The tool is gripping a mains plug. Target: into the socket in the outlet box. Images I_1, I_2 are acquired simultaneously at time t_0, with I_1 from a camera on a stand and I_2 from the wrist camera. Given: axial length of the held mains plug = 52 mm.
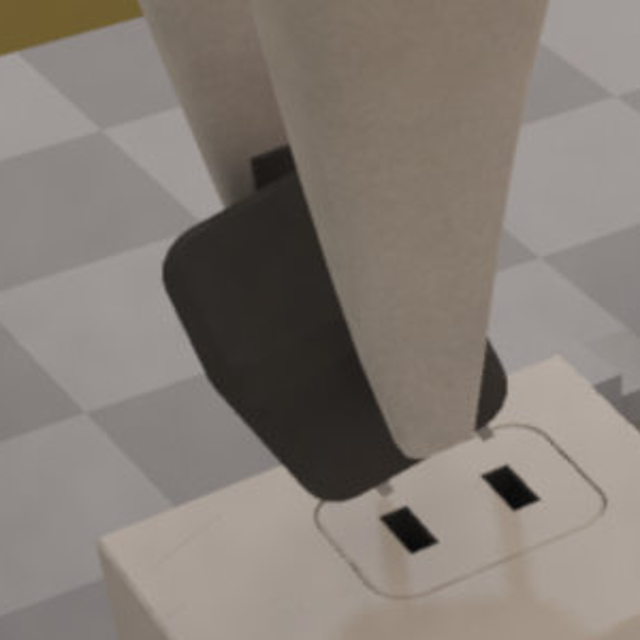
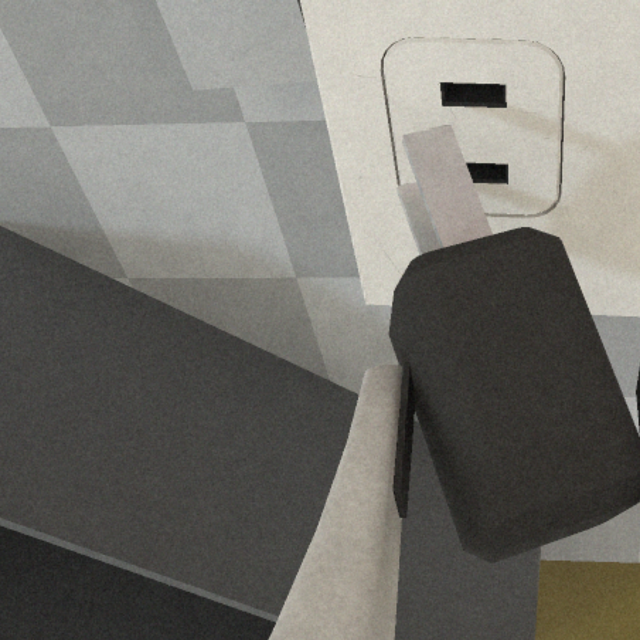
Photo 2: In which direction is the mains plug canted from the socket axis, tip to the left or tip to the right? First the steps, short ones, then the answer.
Tip at [421, 157]
50 mm back along its center line: [556, 520]
If it were straight, that would be at [356, 491]
The difference has a component of 212.8 px to the right
At about 9.11 px/mm, that's 212.8 / 9.11 = 23.4 mm
Its tail end leans asin(23.4 / 50) = 28° that way, so its tip points to the left
Answer: left
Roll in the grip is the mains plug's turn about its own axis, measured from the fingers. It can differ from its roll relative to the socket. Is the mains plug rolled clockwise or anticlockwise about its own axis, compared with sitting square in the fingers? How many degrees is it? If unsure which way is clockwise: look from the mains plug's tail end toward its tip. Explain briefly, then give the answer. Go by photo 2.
Across its tip, its midline runs from [398, 163] to [444, 152]
Square in the fingers, that would run from [398, 165] to [444, 149]
So it's rolled about 11° clockwise
Answer: clockwise, 11°
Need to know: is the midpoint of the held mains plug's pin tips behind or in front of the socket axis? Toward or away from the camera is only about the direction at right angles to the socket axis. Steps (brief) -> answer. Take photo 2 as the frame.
Photo 2: tip at [421, 157], socket at [476, 135]
Photo 1: tip at [428, 445], socket at [460, 508]
Let g be the gap along the axis, d the offset away from photo 2's camera, and s the offset to the right in photo 2
s ≈ -6.5 mm
In photo 2 it looks 3.9 mm out along the axis: 0.63 g + 0.77 d + 0.03 s = 3.9
In photo 1 it looks 7.6 mm out along the axis: 0.8 g - 0.1 d - 0.59 s = 7.6
Solving: g = 4.9 mm, d = 1.3 mm
Answer: behind
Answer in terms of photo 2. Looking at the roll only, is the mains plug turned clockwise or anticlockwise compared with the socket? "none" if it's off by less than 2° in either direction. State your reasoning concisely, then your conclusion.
Across its tip, its midline runs from [398, 163] to [444, 152]
Matched to the socket, that would run from [398, 164] to [444, 150]
So it's rolled about 8° clockwise
Answer: clockwise
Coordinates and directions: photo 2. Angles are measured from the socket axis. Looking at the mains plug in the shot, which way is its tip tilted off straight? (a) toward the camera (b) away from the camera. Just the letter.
a
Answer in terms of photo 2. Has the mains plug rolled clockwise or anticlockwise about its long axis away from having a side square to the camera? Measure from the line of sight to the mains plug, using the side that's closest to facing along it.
clockwise
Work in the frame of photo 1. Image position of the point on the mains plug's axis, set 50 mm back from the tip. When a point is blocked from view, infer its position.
[294, 270]
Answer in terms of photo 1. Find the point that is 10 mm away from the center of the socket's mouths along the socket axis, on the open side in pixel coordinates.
[448, 436]
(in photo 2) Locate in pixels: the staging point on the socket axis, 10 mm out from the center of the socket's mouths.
[468, 187]
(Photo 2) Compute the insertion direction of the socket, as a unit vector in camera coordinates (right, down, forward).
[0.08, -0.81, 0.58]
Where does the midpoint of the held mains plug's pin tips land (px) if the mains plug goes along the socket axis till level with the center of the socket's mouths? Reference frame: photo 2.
[426, 133]
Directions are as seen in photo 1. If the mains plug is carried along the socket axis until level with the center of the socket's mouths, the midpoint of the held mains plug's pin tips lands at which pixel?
[434, 479]
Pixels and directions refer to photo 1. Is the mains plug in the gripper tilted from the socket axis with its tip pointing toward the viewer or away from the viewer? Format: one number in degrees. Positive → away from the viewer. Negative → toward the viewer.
31
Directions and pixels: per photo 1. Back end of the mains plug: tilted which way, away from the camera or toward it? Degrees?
Toward the camera, 31°
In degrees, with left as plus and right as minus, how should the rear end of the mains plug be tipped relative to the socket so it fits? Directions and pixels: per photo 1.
-12°
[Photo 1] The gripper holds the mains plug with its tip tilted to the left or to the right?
The tip is tilted to the right.
